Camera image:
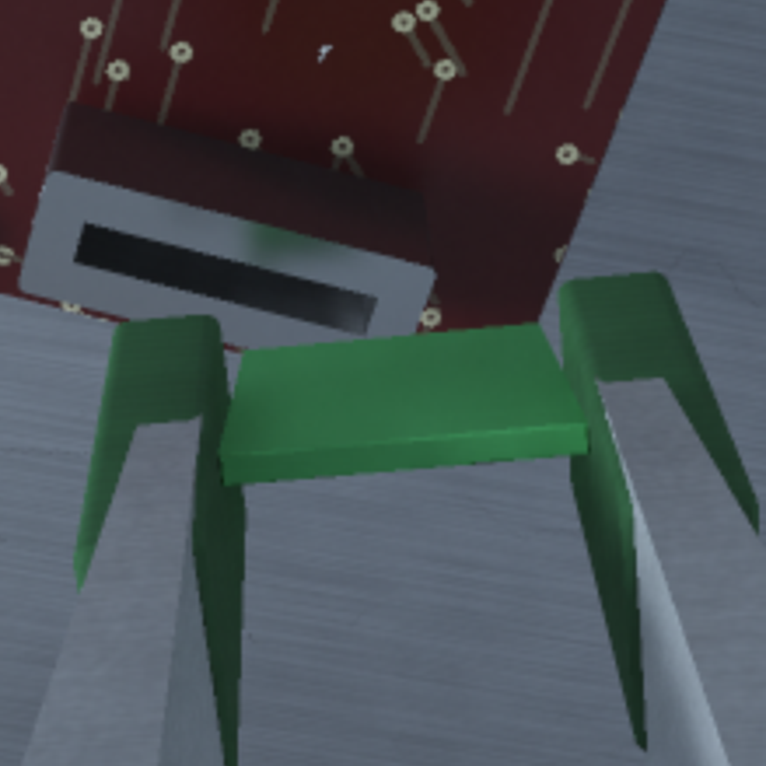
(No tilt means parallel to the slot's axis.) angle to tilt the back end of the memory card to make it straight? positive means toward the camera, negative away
-20°
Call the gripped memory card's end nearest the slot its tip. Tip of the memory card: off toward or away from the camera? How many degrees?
Away, 20°
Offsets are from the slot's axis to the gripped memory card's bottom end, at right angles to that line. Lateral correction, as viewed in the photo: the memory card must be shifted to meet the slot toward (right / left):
Left
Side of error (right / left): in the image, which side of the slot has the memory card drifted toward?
Right
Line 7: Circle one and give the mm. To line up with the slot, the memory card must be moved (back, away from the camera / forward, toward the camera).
Forward, toward the camera, 1.6 mm
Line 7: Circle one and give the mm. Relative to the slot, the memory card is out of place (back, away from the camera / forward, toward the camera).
Back, away from the camera, 1.6 mm
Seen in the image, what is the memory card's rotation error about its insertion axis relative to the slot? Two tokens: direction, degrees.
anticlockwise 23
